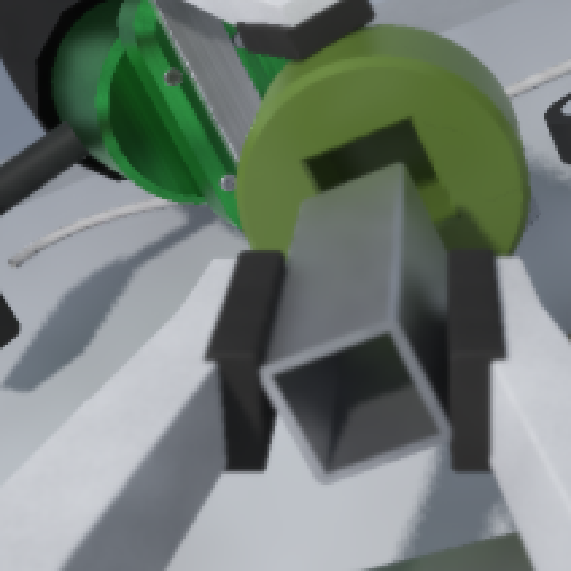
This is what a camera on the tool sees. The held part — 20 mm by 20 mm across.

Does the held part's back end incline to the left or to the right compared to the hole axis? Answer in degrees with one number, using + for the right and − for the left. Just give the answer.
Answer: 0.0
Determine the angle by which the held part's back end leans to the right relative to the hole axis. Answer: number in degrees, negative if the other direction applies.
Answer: 0.0
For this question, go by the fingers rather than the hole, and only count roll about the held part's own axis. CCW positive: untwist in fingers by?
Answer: -22.7°
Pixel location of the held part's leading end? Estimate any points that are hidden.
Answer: (373, 230)
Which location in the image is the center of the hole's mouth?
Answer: (381, 190)
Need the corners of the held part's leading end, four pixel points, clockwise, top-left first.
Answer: (297, 202), (403, 160), (449, 257), (345, 297)
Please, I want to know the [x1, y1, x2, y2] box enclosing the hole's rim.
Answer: [305, 120, 455, 257]
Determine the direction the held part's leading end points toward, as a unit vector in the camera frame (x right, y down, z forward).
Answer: [0.02, -0.34, 0.94]
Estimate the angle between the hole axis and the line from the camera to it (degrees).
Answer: 23.8
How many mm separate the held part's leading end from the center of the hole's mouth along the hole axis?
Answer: 17.2 mm
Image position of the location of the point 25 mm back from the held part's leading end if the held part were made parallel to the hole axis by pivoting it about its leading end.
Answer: (366, 301)
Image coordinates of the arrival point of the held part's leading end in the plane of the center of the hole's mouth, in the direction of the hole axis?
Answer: (377, 190)
